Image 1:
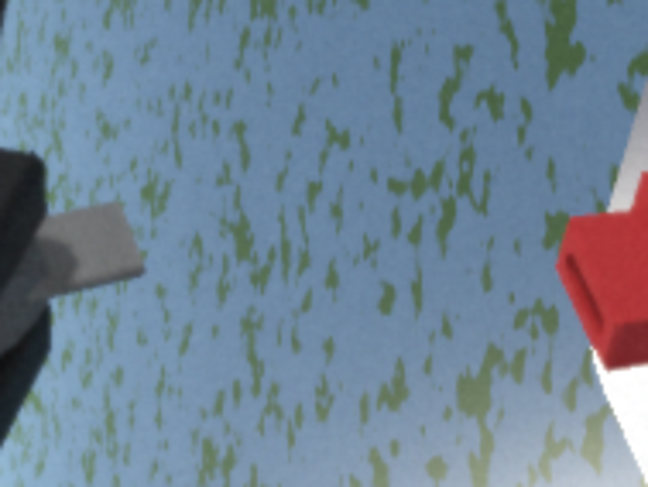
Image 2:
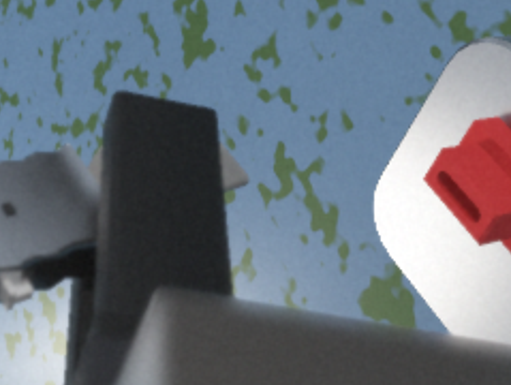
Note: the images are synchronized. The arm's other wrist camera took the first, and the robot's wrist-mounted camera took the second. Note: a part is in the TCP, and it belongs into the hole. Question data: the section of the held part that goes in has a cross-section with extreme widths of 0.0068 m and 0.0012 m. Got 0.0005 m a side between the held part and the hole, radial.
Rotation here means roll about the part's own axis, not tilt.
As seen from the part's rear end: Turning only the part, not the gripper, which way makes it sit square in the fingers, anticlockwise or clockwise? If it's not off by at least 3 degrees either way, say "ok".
ok
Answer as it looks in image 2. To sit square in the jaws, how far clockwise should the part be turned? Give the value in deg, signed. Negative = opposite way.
0
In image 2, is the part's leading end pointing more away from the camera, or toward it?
Away
